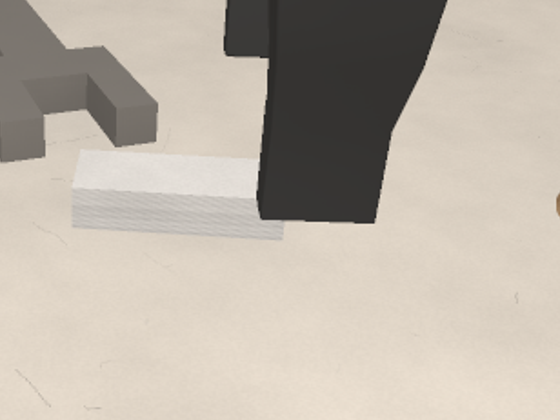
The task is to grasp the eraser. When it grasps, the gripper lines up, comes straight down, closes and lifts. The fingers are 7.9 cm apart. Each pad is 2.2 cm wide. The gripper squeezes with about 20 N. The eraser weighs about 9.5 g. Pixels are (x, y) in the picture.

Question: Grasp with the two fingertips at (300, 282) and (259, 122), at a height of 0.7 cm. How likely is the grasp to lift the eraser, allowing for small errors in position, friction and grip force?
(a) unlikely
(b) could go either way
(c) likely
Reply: c
